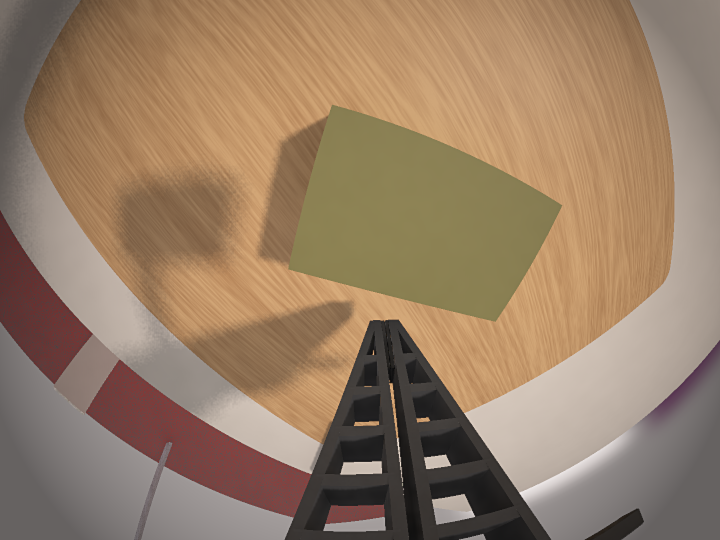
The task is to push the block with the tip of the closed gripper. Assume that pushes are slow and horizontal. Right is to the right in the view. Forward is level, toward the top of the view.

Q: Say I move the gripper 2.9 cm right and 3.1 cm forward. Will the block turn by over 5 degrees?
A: Yes.

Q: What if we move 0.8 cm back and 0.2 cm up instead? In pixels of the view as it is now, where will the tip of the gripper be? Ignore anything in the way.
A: (383, 345)

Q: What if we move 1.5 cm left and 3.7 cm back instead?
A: (349, 384)

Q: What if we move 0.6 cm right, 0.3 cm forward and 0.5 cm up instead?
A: (399, 331)

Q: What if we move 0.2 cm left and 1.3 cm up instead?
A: (380, 351)

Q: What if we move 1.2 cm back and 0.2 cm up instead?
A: (382, 351)

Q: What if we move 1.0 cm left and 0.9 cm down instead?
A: (360, 315)
